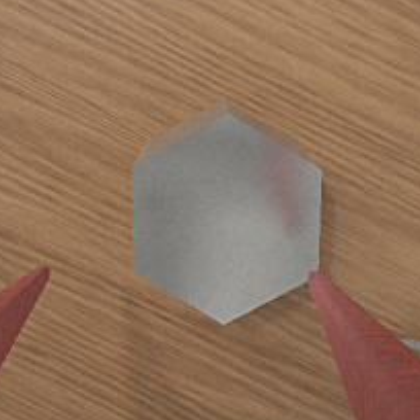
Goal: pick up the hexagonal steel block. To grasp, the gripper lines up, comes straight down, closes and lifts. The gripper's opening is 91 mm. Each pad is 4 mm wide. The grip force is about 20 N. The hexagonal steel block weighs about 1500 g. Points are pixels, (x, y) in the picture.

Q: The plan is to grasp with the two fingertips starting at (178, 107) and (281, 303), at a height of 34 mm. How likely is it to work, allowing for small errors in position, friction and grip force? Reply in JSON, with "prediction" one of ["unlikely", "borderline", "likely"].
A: {"prediction": "borderline"}
